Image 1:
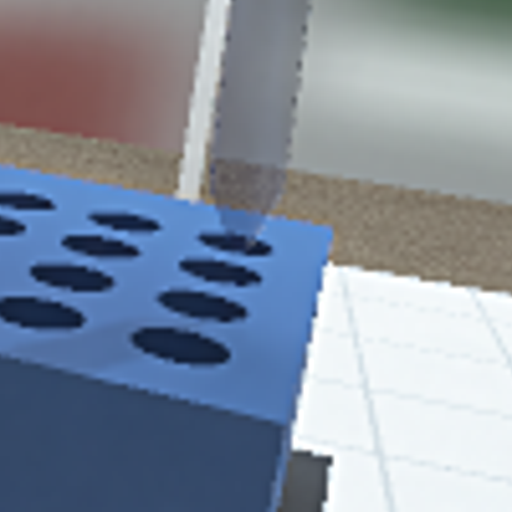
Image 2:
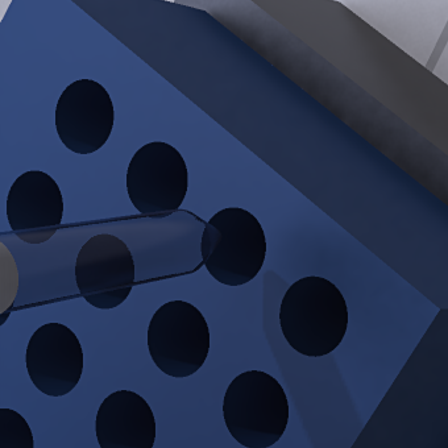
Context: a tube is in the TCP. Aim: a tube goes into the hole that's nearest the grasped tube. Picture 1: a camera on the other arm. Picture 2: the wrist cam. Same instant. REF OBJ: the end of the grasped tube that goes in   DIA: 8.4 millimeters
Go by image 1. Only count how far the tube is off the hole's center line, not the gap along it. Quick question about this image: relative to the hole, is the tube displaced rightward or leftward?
It's displaced rightward.
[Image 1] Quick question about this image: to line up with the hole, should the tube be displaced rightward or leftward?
It should be displaced leftward.
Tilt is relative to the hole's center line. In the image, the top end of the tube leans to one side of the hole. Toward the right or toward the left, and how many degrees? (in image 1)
Toward the left, 3°
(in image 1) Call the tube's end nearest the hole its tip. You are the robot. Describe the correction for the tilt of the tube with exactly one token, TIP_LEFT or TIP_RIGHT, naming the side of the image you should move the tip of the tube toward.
TIP_LEFT
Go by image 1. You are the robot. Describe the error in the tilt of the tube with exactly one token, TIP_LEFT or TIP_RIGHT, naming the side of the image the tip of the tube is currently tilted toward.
TIP_RIGHT
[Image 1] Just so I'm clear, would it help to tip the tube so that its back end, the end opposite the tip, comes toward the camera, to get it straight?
No
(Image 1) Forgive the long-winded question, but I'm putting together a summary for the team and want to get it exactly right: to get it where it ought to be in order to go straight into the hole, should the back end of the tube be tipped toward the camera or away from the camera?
Away
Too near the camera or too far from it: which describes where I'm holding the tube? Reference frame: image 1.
Too near the camera.
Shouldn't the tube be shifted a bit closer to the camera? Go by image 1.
No
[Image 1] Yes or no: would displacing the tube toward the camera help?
No
